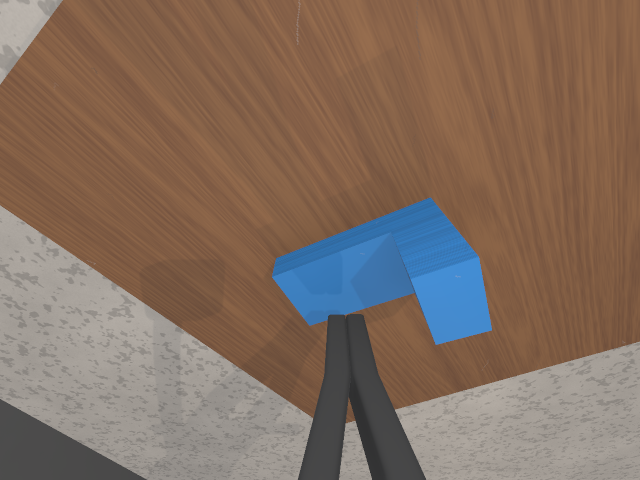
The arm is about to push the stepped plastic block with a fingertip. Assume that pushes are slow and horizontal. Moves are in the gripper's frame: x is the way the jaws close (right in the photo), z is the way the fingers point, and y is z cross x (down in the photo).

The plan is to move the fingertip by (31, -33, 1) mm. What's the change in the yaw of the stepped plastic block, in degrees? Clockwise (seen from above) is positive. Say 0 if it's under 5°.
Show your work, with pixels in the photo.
The push goes from (344, 330) to (425, 277).
In the photo, it goes mostly right.
The center of mass is at (386, 271). Projected to the push's height, it's at (394, 295).
The push's line passes through the center of mass.
Pushing right, through the center of mass, slides it with almost no turn.
Answer: 0
